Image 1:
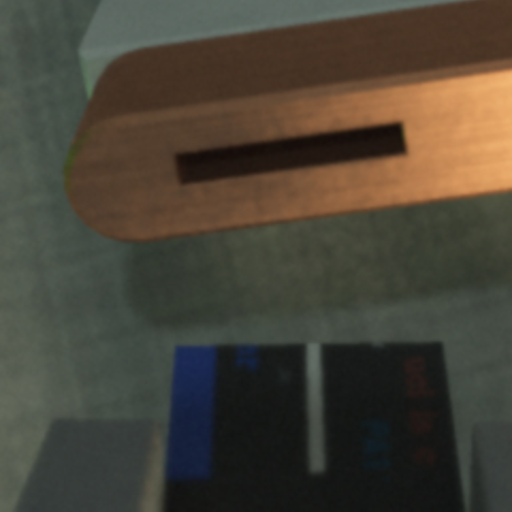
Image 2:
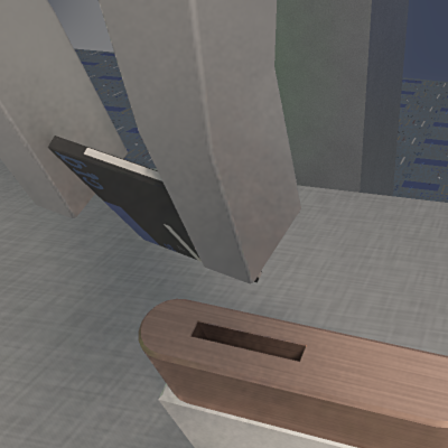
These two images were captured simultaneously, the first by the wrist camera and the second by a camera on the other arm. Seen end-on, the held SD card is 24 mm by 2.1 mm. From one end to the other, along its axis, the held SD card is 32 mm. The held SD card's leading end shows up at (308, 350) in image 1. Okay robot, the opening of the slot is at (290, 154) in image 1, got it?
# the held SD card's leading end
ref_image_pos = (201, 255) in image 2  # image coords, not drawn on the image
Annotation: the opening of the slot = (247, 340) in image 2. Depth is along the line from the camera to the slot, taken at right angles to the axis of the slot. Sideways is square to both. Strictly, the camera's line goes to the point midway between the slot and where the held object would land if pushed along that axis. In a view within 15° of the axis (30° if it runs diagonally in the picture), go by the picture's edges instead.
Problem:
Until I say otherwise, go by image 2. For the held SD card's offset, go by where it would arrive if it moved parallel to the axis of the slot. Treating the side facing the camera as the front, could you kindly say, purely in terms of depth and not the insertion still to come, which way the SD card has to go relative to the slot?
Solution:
Toward the back

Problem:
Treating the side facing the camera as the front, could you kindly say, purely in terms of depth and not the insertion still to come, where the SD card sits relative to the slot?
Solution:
In front of it

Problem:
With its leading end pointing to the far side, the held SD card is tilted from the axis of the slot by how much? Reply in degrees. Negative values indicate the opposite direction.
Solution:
9

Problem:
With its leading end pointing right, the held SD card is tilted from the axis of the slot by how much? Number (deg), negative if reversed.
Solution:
9

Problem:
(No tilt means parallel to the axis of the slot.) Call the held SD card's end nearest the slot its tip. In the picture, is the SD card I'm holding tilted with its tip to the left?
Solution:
No

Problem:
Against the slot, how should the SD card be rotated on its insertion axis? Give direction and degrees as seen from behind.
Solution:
Anticlockwise 9°
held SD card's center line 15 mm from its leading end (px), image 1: (312, 482)
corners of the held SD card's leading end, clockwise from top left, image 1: (175, 344), (442, 340), (441, 357), (176, 361)
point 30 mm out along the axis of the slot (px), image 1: (282, 286)
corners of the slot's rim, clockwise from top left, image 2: (197, 321), (305, 345), (299, 361), (190, 335)
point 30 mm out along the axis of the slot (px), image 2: (208, 258)
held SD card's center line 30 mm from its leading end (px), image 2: (123, 171)
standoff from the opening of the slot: 36.1 mm
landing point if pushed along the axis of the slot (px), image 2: (250, 356)
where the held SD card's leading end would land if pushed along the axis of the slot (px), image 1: (313, 180)
